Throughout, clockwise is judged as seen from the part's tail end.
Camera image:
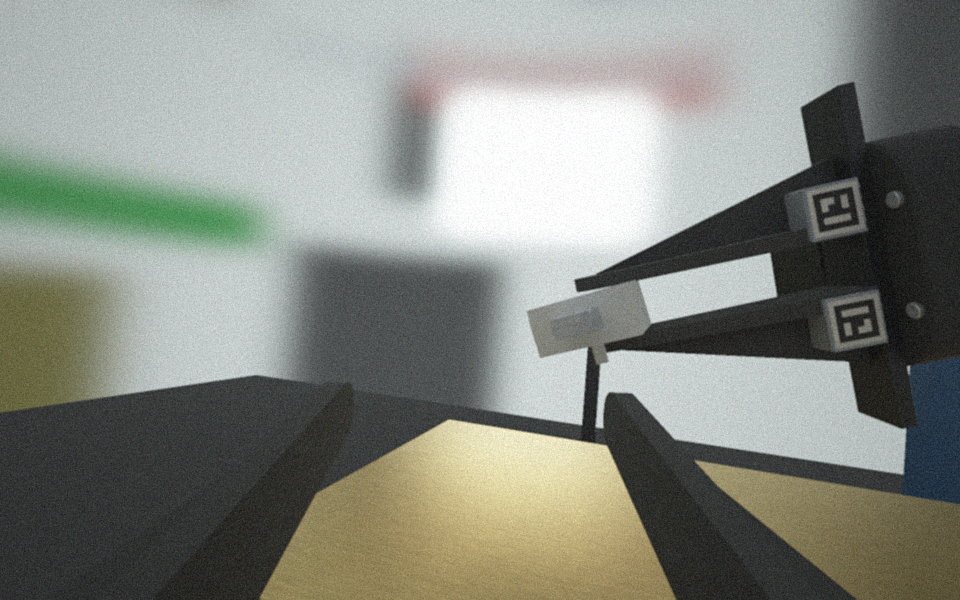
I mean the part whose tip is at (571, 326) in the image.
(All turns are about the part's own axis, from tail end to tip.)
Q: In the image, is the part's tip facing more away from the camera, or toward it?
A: toward
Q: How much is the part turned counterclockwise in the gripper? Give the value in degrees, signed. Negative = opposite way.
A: -5
